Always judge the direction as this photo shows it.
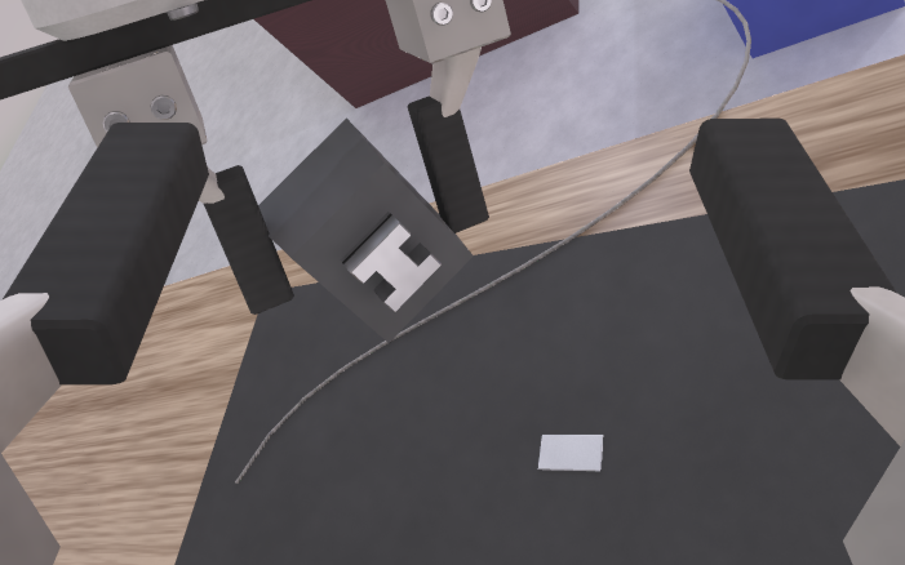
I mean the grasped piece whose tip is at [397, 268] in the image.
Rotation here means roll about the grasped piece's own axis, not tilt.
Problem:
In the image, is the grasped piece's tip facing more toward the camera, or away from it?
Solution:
Toward

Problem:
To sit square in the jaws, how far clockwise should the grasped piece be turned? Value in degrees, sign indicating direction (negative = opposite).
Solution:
24.8

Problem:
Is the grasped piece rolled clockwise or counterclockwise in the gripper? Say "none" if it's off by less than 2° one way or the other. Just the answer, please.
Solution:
Counterclockwise
